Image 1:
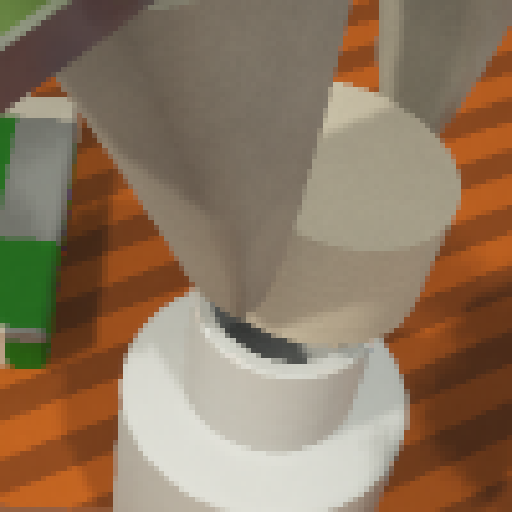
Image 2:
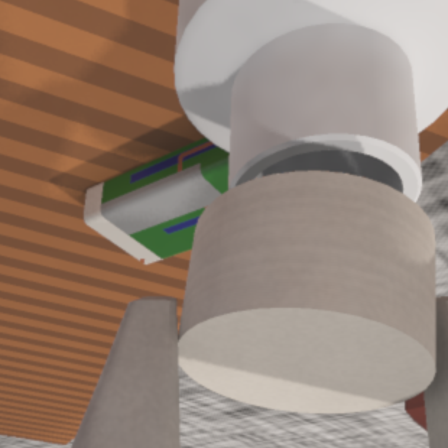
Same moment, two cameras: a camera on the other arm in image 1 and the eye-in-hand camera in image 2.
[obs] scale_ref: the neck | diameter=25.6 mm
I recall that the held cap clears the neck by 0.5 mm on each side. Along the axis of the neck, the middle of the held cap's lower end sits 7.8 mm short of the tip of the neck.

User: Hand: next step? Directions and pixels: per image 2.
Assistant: Tilt the held cap's tail end 4.6 degrees right and 3.3 degrees to the far side, pivoting on its leading end. Move the held cap 1.7 mm right and 1.1 mm to the far side. Then push it straight on.
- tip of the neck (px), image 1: (286, 300)
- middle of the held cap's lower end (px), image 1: (308, 258)
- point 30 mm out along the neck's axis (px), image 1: (321, 141)
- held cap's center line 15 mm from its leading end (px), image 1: (336, 175)
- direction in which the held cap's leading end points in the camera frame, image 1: [-0.12, 0.56, 0.82]
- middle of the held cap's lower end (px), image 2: (309, 245)
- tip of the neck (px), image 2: (321, 199)
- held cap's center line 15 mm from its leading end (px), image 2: (301, 348)
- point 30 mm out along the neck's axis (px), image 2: (326, 409)
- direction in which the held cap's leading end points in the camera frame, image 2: [0.16, -0.91, 0.39]
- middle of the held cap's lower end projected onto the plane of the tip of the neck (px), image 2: (309, 196)
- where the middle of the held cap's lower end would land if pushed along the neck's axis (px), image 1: (299, 295)

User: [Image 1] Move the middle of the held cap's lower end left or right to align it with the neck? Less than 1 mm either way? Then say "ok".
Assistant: left

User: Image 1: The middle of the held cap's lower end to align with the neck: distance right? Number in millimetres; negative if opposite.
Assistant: -1.5
